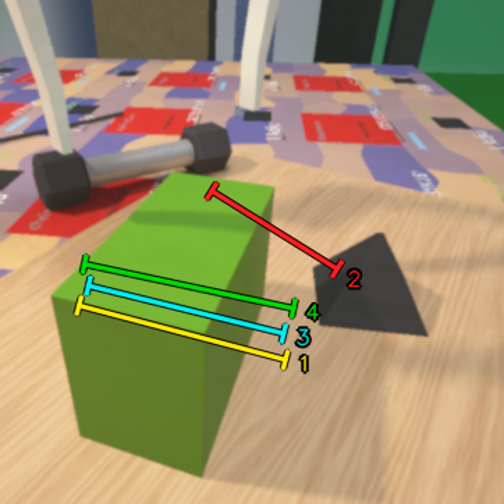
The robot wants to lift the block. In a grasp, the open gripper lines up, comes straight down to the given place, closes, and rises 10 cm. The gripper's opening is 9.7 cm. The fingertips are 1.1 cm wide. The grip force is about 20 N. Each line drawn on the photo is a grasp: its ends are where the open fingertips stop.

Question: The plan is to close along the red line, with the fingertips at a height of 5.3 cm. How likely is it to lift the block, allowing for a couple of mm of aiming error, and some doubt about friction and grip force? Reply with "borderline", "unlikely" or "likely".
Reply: unlikely
